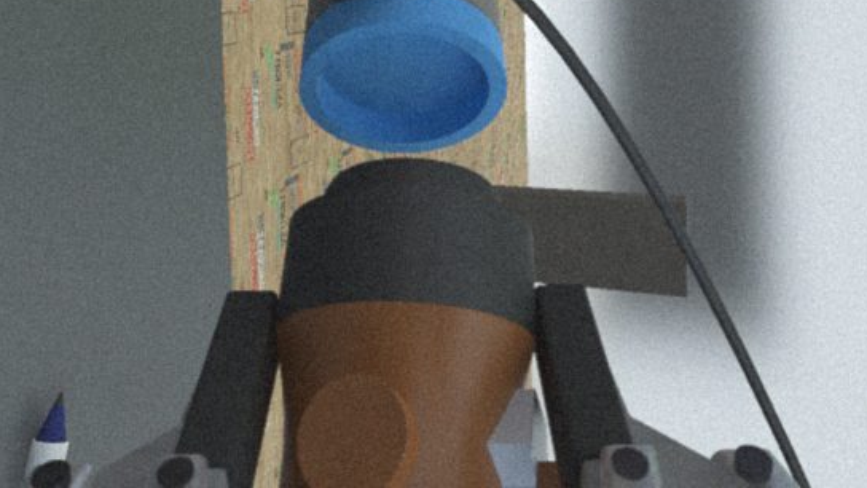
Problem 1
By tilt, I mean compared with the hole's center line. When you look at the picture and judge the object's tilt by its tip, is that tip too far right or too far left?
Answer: The tip is too far right.
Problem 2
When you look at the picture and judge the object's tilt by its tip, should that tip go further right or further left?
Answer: The tip should go further left.
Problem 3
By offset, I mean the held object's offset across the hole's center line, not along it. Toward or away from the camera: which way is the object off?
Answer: Away from the camera
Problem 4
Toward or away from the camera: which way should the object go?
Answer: Toward the camera
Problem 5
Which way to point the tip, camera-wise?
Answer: Away from the camera.
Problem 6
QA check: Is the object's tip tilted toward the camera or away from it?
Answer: The tip is tilted 9° toward the camera.
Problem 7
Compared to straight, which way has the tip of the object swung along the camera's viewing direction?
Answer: Toward the camera
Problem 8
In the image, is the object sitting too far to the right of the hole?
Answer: Yes
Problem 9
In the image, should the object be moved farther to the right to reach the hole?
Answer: No
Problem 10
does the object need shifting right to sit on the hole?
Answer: no
